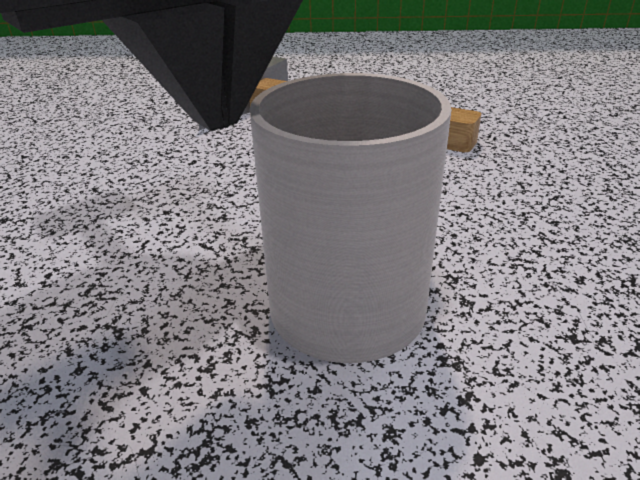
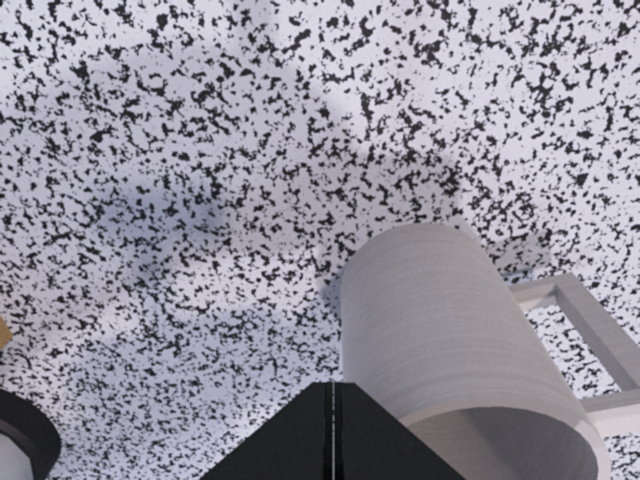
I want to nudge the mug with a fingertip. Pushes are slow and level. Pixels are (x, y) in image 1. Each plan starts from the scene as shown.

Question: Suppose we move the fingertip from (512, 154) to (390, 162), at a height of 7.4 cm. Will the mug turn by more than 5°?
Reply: No

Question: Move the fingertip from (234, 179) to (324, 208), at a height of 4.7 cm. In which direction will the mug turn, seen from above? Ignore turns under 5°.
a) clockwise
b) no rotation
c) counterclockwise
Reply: b
